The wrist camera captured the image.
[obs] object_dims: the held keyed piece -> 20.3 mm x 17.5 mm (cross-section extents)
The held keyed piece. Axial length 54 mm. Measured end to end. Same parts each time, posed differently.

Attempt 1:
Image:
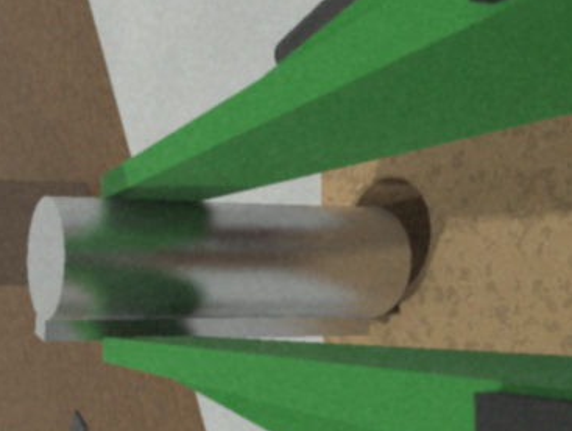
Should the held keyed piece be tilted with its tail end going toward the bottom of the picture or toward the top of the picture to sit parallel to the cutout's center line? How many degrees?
up, 0.1°
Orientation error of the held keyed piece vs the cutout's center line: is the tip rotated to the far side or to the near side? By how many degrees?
0.0°
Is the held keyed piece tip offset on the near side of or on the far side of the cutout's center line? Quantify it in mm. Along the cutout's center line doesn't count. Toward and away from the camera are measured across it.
0 mm

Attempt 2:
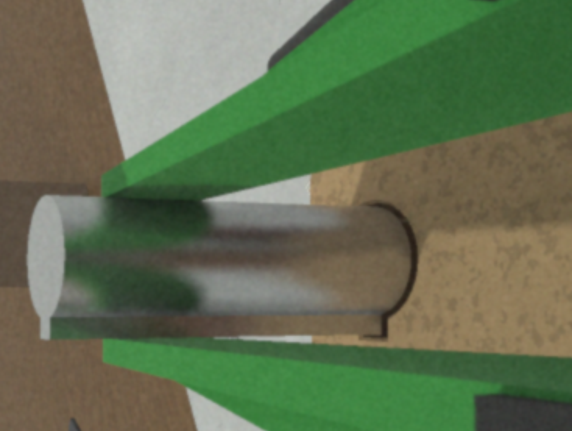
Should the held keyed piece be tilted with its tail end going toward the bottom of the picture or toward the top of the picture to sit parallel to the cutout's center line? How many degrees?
0.0°
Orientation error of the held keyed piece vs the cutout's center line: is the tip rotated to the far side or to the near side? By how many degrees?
0.0°
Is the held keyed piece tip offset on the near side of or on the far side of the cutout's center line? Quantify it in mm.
0 mm

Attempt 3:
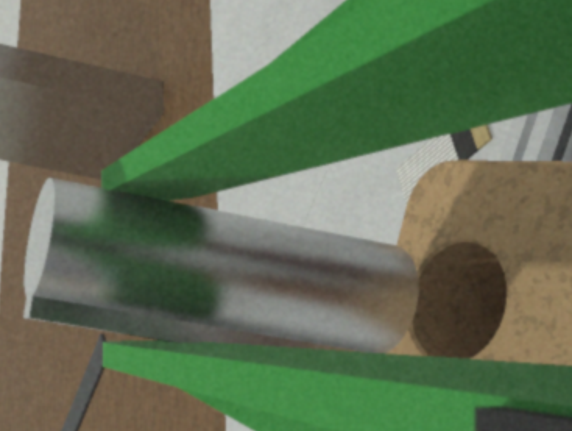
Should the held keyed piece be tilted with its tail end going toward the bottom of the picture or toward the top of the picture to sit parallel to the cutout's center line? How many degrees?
down, 0.3°
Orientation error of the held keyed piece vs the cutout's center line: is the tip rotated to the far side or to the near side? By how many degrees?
near side, 4.0°
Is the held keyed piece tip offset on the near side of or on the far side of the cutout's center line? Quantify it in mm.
far side, 3 mm

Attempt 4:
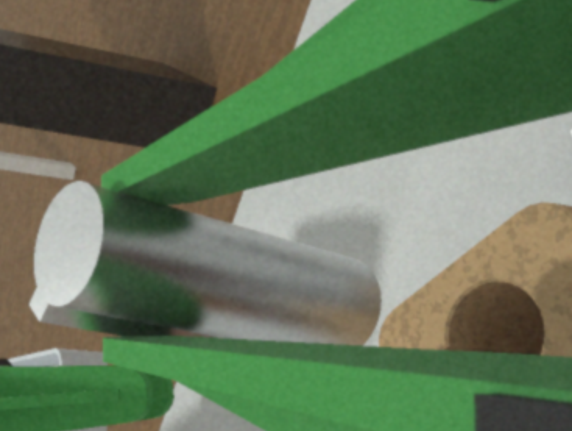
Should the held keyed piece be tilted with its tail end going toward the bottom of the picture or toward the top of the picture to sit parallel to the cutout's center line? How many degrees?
down, 5.0°
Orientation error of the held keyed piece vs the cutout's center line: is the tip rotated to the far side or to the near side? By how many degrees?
far side, 9.1°
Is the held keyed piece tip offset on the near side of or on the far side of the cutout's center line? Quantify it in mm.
far side, 6 mm

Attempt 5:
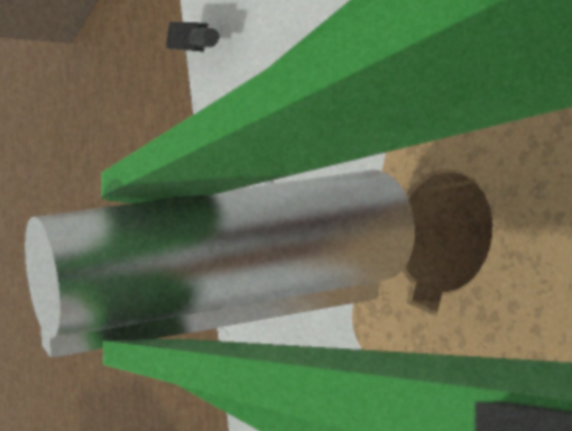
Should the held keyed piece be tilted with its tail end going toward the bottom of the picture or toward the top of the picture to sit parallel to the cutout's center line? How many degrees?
up, 9.2°
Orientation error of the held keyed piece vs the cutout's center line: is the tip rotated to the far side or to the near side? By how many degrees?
near side, 2.4°
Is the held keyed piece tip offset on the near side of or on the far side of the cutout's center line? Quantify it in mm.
far side, 3 mm

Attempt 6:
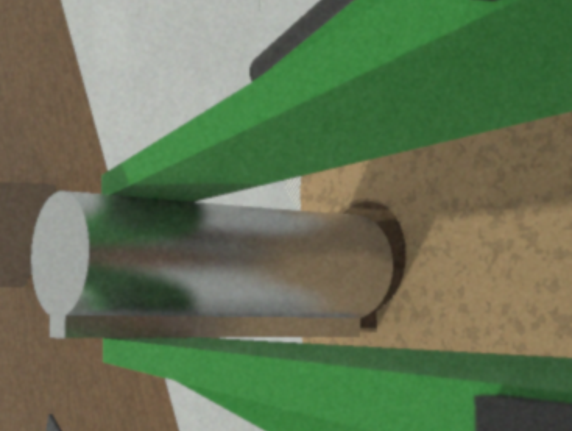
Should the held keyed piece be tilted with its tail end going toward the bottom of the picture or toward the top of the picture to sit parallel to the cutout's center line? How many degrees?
down, 1.3°
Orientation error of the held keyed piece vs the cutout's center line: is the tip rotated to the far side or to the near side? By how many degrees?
far side, 6.2°
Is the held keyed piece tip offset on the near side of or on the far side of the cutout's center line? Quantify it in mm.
near side, 1 mm
